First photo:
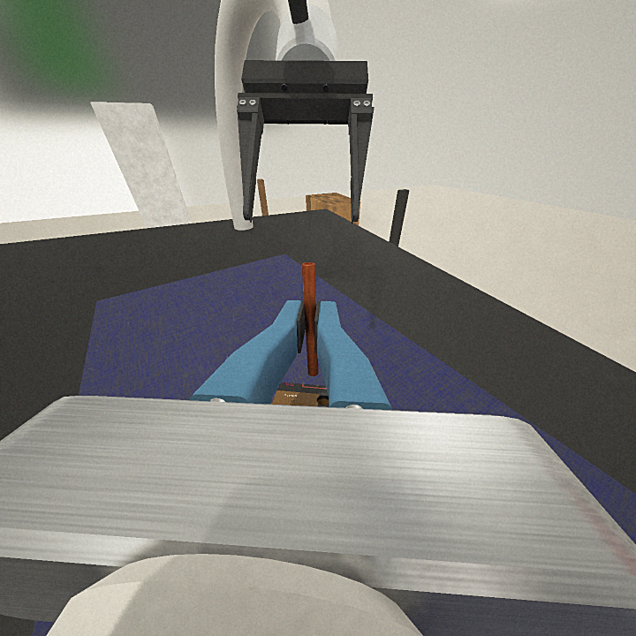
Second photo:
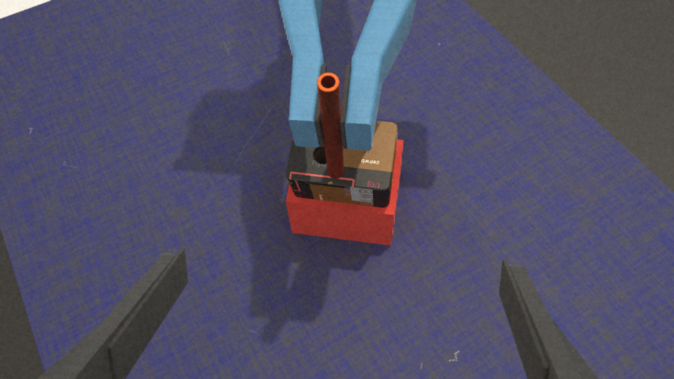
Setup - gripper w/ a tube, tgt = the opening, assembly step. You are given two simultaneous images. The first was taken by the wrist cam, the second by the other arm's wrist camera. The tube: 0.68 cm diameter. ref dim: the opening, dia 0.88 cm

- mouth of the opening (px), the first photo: (323, 399)
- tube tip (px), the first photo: (313, 372)
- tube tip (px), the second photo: (335, 171)
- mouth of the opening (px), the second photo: (323, 154)
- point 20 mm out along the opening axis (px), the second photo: (318, 135)
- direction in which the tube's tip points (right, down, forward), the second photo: [0.02, 0.37, 0.93]
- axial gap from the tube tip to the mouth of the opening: 10.9 mm
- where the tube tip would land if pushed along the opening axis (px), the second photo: (337, 180)
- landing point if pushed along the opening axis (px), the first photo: (313, 386)
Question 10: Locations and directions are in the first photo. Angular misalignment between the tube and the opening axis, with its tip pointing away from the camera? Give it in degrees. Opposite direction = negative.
2
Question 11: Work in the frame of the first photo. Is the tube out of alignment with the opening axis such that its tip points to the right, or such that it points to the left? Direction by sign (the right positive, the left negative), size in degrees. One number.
2
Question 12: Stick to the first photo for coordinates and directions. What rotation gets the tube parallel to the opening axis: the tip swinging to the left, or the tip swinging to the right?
left
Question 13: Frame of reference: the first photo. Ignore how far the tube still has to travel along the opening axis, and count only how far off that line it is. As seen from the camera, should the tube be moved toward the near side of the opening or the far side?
near
